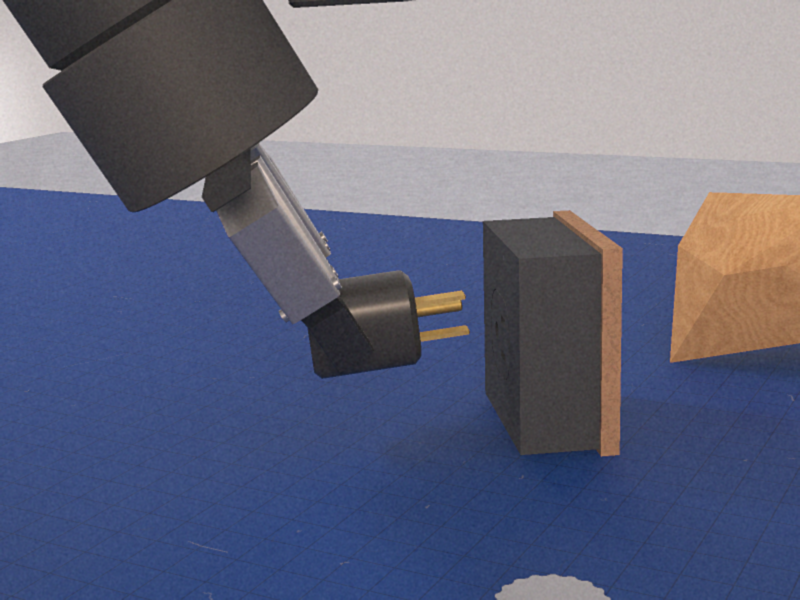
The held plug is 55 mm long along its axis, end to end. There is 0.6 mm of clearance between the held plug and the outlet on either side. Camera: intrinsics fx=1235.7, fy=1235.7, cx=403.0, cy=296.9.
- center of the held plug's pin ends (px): (464, 308)
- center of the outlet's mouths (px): (500, 334)
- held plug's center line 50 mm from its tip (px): (323, 329)
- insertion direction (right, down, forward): [0.99, -0.06, 0.11]
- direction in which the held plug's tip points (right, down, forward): [0.99, -0.15, 0.08]
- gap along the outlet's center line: 12.8 mm
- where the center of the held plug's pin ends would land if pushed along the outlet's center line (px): (500, 306)
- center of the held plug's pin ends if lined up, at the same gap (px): (464, 336)
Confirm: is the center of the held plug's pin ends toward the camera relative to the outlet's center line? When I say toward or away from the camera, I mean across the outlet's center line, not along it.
yes
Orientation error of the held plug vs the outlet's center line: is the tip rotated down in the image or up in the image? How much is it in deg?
up, 5 degrees
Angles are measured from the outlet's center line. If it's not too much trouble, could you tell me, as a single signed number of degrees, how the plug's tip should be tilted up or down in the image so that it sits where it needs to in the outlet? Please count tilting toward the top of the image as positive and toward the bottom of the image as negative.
-5°
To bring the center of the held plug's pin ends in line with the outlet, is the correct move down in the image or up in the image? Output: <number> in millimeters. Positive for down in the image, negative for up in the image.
10.0
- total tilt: 5 degrees
